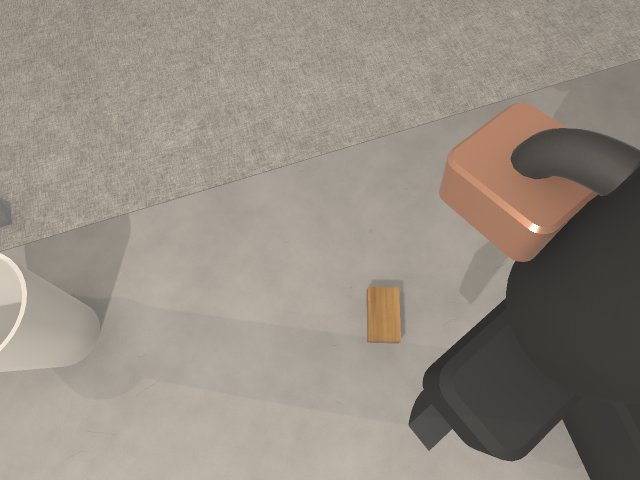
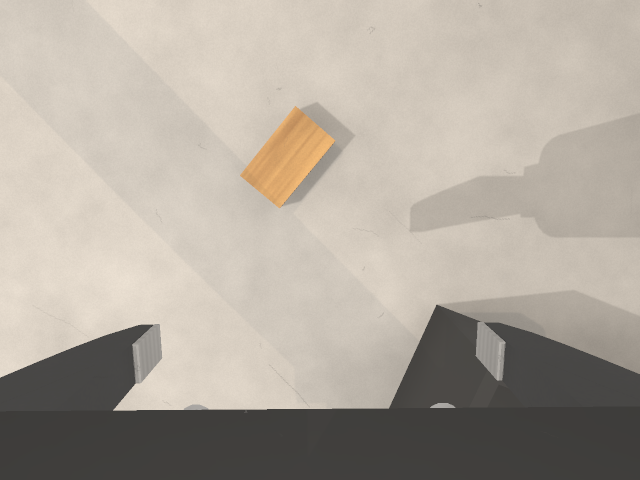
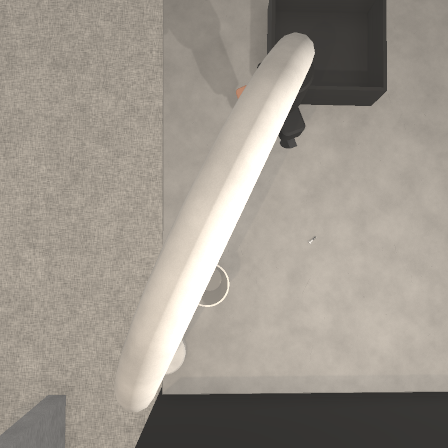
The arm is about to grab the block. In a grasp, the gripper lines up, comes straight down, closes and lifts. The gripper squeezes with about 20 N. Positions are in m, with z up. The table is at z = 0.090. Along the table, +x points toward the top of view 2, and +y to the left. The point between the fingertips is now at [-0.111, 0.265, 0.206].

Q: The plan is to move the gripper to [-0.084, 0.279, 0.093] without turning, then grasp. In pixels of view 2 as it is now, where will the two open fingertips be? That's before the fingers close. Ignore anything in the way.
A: [210, 214] and [375, 213]

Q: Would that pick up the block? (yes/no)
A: no
